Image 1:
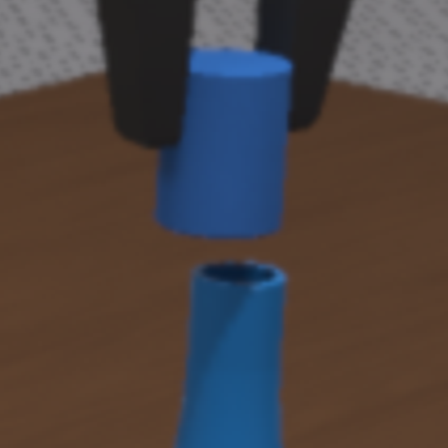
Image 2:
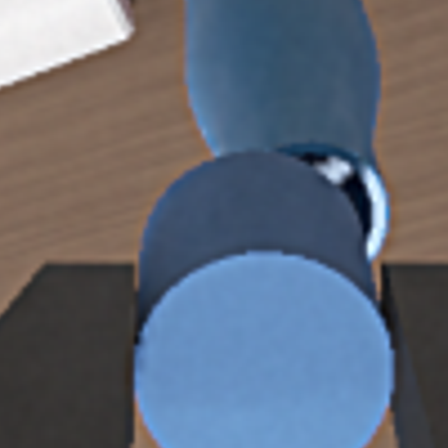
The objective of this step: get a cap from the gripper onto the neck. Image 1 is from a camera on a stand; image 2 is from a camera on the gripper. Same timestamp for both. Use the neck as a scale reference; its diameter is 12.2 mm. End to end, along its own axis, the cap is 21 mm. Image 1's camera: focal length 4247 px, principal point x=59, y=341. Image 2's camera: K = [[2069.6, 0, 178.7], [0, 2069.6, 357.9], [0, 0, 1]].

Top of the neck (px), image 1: x=238, y=273
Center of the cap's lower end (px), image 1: x=217, y=223
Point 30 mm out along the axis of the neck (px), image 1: x=252, y=43
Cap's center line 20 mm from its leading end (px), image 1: x=226, y=69
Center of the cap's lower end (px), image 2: x=252, y=257
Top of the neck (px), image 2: x=307, y=217
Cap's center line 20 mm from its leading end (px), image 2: x=262, y=368
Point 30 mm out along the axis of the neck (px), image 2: x=335, y=378
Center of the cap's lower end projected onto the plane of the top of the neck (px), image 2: x=249, y=224
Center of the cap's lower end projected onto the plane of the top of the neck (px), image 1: x=214, y=278
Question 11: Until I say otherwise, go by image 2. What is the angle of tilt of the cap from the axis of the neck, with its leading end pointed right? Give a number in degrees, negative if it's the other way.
0
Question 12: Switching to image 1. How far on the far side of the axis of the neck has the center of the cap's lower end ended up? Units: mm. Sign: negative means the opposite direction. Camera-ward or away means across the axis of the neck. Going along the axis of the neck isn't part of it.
-3.2
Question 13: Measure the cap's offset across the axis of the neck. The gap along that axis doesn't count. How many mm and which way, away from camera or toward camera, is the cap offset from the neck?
3.2 mm toward the camera.
